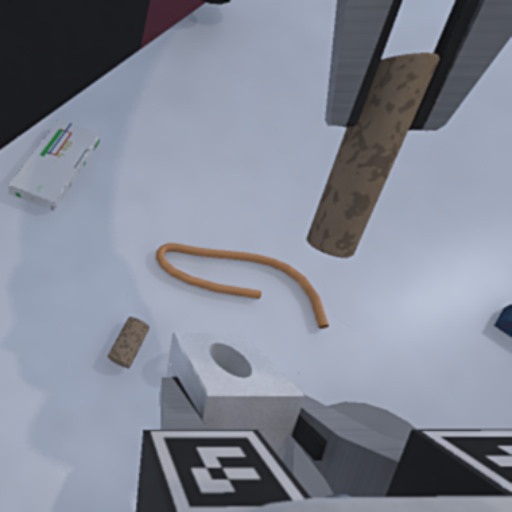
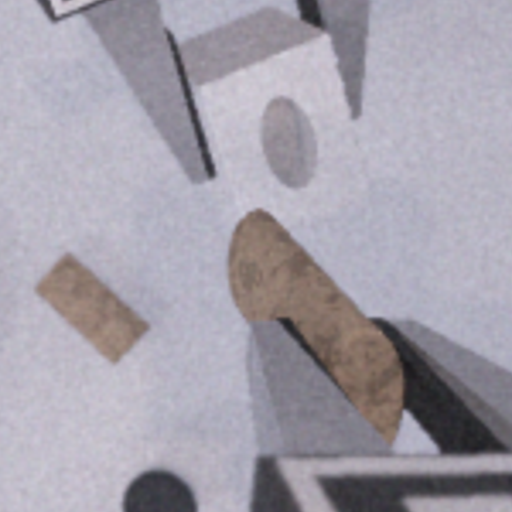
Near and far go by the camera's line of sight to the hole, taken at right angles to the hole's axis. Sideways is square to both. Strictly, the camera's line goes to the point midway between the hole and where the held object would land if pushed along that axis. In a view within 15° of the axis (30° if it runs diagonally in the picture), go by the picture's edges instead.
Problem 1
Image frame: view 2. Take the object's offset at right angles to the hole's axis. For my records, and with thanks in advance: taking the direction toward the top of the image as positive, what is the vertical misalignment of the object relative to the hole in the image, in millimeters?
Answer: -6.9 mm
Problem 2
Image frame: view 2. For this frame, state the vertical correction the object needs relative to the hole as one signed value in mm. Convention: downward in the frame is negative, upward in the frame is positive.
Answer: +6.9 mm
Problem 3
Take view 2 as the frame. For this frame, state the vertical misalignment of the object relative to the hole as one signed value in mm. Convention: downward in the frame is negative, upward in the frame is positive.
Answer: -6.9 mm
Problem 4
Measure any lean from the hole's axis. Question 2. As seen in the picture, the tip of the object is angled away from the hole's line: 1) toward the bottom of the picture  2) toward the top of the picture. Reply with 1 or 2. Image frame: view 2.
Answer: 1
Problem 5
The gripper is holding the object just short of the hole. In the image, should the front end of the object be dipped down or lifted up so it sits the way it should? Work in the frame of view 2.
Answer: up
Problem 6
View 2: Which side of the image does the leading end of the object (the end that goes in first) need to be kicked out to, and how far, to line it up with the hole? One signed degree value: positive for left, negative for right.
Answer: 3°
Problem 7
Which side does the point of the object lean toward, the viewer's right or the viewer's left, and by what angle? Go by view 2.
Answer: The viewer's right, 3°
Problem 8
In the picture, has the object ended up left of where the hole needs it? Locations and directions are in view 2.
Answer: Yes
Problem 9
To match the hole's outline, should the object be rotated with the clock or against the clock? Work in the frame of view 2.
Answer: against
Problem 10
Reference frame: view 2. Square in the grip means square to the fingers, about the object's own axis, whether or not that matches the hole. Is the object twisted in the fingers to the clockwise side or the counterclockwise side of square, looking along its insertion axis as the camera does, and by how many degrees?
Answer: the counterclockwise side, 7 degrees
